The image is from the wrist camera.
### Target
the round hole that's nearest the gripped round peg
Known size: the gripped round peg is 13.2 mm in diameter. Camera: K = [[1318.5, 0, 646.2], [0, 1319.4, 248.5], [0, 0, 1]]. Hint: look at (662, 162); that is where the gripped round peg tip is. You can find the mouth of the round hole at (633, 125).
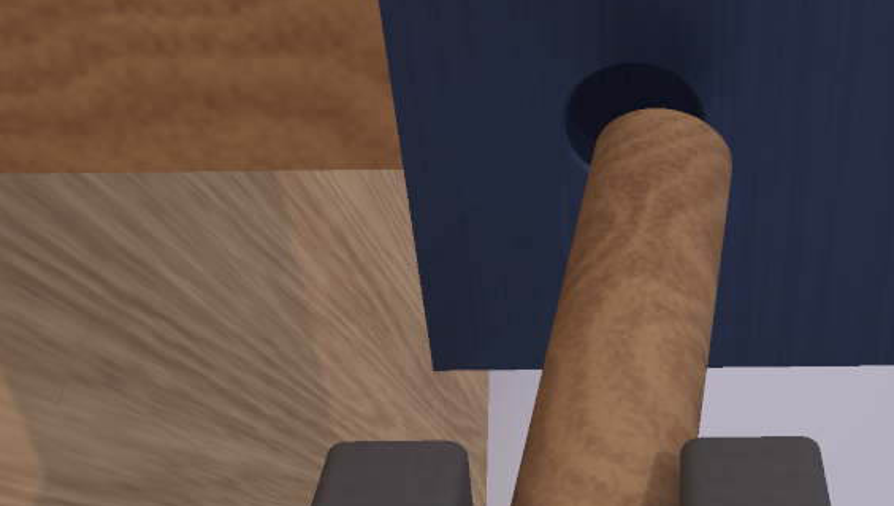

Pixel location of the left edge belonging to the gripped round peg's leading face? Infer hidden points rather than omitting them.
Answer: (594, 156)
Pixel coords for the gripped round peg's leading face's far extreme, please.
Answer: (664, 211)
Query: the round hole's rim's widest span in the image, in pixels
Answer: 135 px
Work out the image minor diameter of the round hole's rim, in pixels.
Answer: 114 px
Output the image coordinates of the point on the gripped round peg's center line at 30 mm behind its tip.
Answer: (617, 416)
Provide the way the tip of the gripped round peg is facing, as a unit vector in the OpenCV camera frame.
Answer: [0.13, -0.72, 0.69]
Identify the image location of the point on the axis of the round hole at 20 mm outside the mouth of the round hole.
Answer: (633, 248)
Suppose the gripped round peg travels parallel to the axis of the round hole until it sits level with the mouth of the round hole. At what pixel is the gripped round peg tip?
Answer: (661, 109)
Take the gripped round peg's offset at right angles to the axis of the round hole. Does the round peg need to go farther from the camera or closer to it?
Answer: Farther from the camera, by 1.9 mm.
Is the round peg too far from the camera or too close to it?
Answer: Too close to the camera, by 1.9 mm.
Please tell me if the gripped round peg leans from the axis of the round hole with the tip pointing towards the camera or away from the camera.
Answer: towards
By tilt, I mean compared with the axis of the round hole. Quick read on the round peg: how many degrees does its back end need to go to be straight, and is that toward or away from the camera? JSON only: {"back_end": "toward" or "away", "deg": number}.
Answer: {"back_end": "toward", "deg": 8}
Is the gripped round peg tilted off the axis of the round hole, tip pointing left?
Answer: no
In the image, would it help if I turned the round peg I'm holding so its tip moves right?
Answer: No
